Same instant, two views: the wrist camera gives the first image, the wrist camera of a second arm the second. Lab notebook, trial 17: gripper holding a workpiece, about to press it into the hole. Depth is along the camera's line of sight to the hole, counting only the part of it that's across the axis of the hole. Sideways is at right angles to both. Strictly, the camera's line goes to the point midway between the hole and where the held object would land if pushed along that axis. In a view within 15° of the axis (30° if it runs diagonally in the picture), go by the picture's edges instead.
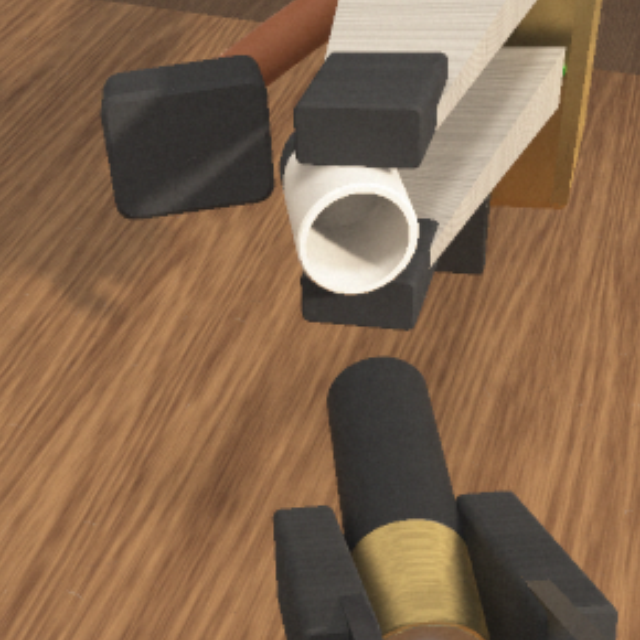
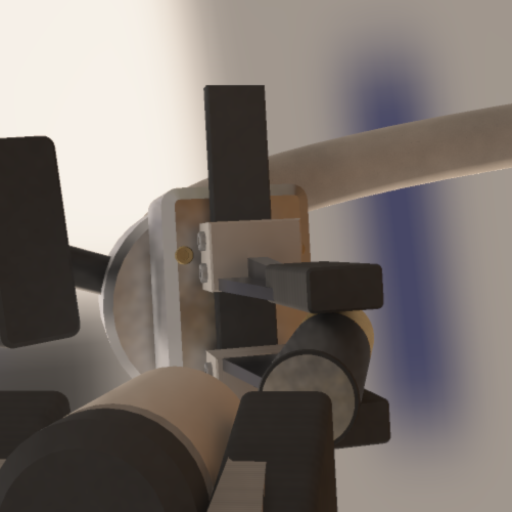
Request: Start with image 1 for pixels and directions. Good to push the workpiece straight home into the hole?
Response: Not yet. Swing the workpiece's rear end 3° right, pivoting on its leading end. Shift the workpiece 3.7 mm right and 11.9 mm closer to the camera. Then push it straight in.
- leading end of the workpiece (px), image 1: [376, 397]
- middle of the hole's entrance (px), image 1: [357, 241]
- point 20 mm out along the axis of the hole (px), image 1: [379, 311]
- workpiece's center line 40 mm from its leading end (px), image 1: [414, 599]
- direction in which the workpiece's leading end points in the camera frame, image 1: [0.03, -0.68, 0.73]
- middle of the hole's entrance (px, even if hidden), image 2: [176, 446]
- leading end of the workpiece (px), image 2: [307, 401]
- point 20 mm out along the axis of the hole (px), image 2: [214, 410]
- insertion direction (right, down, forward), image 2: [-0.10, 0.01, -0.99]
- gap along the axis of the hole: 22.8 mm
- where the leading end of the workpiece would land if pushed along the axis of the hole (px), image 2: [285, 440]
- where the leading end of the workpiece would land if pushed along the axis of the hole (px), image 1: [353, 313]
